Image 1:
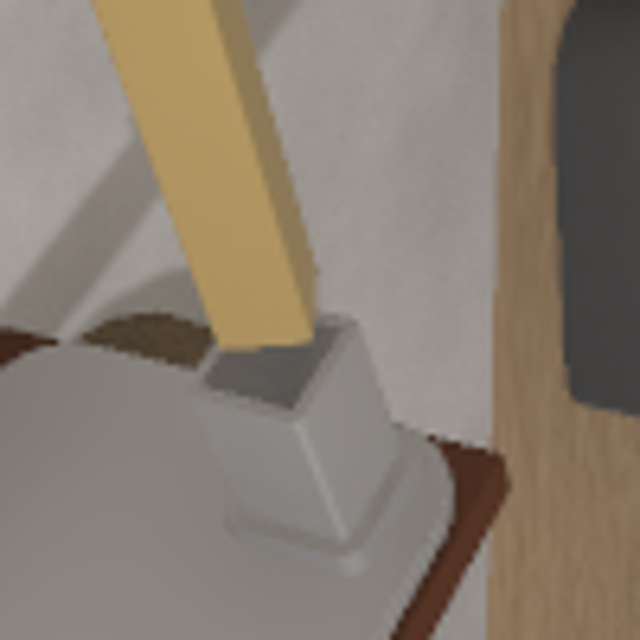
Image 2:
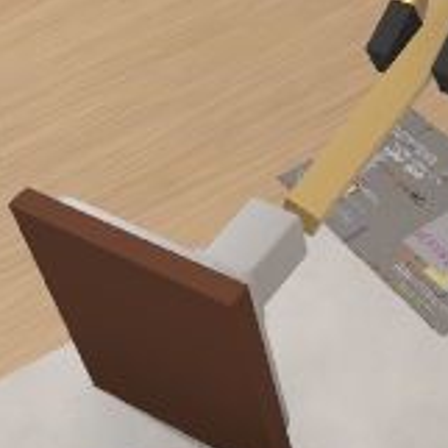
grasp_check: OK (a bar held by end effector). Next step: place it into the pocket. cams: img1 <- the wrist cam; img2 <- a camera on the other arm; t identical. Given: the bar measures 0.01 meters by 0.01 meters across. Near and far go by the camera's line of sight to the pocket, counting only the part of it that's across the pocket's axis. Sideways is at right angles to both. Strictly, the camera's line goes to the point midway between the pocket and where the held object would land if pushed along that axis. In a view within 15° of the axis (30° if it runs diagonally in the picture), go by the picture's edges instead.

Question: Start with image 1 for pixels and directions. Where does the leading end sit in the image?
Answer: (268, 309)
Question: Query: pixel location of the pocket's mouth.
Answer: (271, 357)
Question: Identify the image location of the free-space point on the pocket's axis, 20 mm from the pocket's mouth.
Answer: (216, 222)
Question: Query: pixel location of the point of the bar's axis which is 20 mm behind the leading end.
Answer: (224, 173)
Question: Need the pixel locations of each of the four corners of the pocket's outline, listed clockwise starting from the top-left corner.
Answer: (251, 307), (343, 328), (292, 409), (199, 385)
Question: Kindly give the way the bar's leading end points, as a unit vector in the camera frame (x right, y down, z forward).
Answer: [0.28, 0.60, 0.75]
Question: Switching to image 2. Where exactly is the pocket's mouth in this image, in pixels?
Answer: (280, 226)
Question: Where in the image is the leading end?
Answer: (299, 217)
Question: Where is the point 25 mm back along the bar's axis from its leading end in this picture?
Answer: (352, 149)
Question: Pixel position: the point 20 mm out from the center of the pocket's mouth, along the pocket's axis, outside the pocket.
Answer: (324, 174)
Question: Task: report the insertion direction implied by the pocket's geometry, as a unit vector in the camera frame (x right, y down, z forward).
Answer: [-0.51, 0.66, -0.54]
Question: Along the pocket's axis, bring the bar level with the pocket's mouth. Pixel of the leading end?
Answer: (288, 230)
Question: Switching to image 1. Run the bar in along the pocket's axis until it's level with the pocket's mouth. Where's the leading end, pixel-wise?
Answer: (280, 339)
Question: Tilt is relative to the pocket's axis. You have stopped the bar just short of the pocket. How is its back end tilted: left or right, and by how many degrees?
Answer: Right, 2°
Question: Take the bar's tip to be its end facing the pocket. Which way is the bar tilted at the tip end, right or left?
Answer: Left
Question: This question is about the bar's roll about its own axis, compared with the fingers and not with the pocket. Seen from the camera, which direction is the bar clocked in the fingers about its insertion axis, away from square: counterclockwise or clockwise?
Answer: counterclockwise
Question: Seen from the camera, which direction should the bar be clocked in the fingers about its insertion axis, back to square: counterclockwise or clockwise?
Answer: clockwise
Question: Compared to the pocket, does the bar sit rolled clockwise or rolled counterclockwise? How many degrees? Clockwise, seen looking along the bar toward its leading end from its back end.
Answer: 24° counterclockwise
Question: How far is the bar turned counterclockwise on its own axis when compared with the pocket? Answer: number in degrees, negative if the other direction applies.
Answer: 24
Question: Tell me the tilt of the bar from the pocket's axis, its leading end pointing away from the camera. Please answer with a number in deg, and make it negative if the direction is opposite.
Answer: 3
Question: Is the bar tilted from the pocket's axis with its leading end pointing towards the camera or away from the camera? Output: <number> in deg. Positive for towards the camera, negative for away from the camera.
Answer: -3
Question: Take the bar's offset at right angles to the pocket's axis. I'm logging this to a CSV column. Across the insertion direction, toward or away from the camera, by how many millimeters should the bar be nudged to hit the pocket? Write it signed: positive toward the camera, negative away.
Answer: 2
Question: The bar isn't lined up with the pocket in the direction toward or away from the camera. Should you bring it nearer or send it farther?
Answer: Nearer
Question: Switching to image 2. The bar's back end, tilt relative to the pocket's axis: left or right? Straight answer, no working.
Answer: Left
